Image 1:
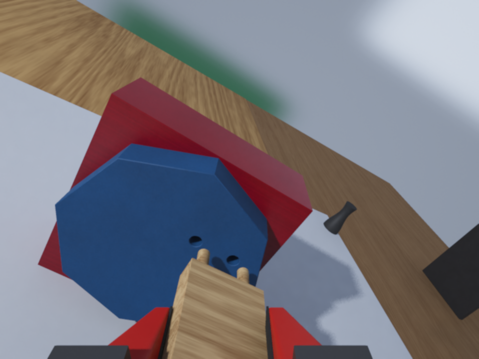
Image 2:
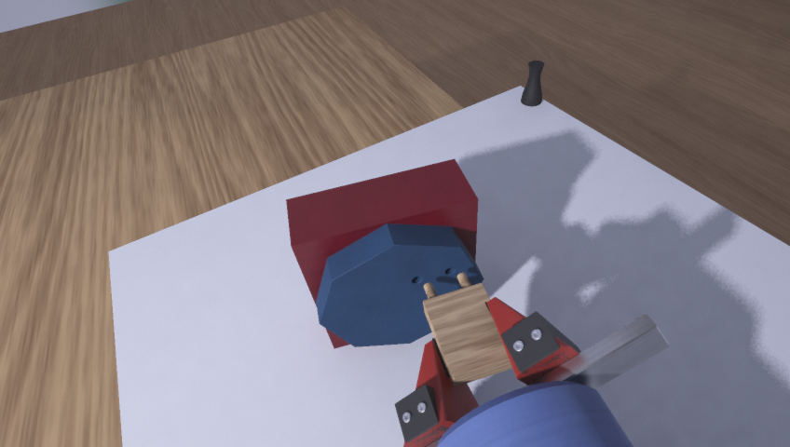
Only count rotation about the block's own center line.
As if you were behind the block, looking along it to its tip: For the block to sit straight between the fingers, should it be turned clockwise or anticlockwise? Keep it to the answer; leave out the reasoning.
Anticlockwise
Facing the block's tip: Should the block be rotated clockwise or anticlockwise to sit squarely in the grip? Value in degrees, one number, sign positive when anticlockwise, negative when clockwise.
-31
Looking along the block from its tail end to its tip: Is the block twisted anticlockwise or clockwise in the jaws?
Clockwise
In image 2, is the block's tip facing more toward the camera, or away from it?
Away
